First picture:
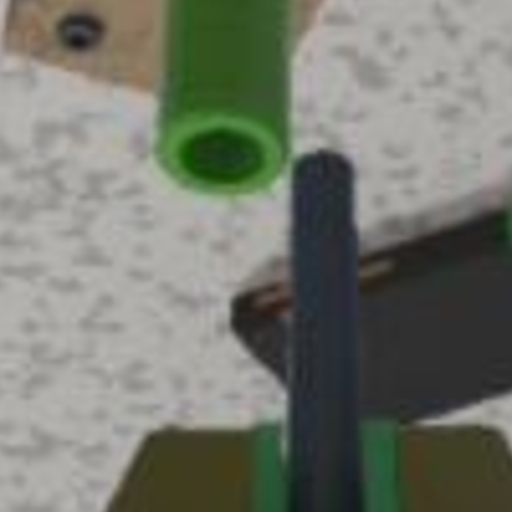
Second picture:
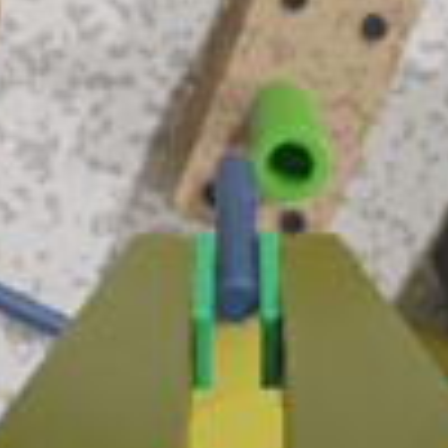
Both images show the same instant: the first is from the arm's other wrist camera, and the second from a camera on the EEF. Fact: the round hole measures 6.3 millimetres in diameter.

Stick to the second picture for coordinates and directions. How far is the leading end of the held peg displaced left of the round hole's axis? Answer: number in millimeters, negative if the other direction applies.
+7.2

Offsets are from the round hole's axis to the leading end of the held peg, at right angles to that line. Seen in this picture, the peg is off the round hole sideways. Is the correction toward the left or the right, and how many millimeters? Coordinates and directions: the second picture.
Toward the right, 7.2 mm
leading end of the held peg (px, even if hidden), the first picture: (322, 166)
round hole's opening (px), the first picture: (222, 157)
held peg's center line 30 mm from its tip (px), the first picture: (324, 481)
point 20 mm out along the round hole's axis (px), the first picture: (215, 361)
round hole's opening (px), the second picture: (290, 165)
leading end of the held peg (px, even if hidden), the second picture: (233, 168)
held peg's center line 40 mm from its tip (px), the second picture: (236, 294)
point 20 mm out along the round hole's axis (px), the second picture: (297, 214)
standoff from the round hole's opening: 1.1 mm
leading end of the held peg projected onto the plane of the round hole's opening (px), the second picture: (233, 166)
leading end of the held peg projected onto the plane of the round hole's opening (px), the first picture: (322, 156)

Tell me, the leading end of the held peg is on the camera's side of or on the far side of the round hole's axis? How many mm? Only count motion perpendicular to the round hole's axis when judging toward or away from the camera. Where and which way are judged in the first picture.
camera's side, 0.3 mm
